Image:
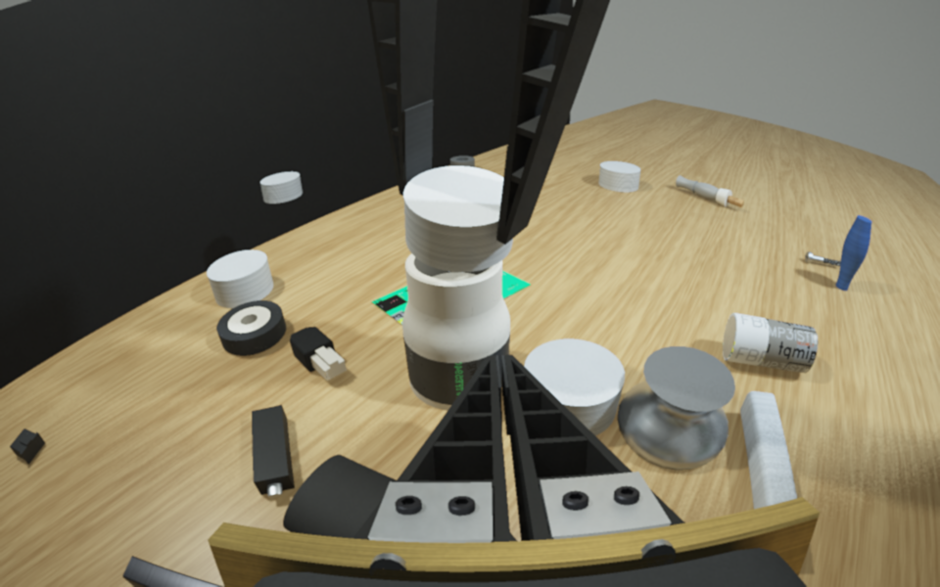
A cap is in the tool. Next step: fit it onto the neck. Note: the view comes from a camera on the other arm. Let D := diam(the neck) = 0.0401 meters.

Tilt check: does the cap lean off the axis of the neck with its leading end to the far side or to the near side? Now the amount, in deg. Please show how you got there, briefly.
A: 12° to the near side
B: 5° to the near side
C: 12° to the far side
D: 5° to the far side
If it were straight, the cap would be seen about 65° from end-on
It's seen about 53° from end-on
Its upper end leans 65 - 53 = 12° to the near side, so its leading end points to the far side
=> C
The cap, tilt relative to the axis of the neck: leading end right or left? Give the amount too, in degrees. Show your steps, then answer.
Leading end at [459, 237]
20 mm back along its center line: [461, 195]
If it were straight, that would be at [457, 191]
The difference has a component of 3.5 px right
At about 2.59 px/mm, that's 3.5 / 2.59 = 1.4 mm
Its upper end leans asin(1.4 / 20) = 4° that way, so its leading end points left
=> Left, 4°
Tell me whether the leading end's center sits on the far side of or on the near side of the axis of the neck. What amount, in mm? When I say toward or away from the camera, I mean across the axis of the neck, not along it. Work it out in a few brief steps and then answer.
Leading end at [459, 237], neck at [453, 259]
Gap along the axis ≈ 8.5 mm
Pushed straight on, it lands at [459, 255]
Its miss has a component of 3.4 px to the far side
Scale that way ≈ 1.1 px/mm
Offset = 3.4 / 1.1 = 3.1 mm
=> Far side, 3.1 mm
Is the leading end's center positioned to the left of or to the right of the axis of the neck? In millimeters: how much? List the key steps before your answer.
Leading end at [459, 237], neck at [453, 259]
Gap along the axis ≈ 8.5 mm
Pushed straight on, it lands at [459, 255]
Its miss has a component of 6.3 px right
Scale that way ≈ 2.42 px/mm
Offset = 6.3 / 2.42 = 2.6 mm
=> Right, 2.6 mm
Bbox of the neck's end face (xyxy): [407, 240, 500, 283]
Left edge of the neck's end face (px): [407, 261]
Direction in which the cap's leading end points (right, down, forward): [-0.06, 0.72, 0.69]
